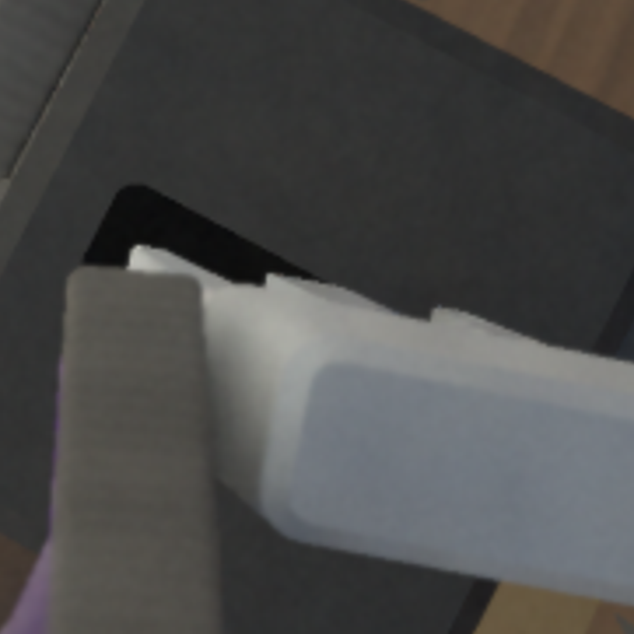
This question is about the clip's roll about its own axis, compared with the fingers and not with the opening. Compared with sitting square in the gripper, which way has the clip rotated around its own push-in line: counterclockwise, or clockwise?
It has rotated clockwise, by 8.6 degrees.
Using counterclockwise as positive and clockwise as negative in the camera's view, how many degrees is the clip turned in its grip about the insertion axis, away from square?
-8.6°
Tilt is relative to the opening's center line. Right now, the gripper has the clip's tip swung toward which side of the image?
Left
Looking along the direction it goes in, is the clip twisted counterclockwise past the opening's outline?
Yes.
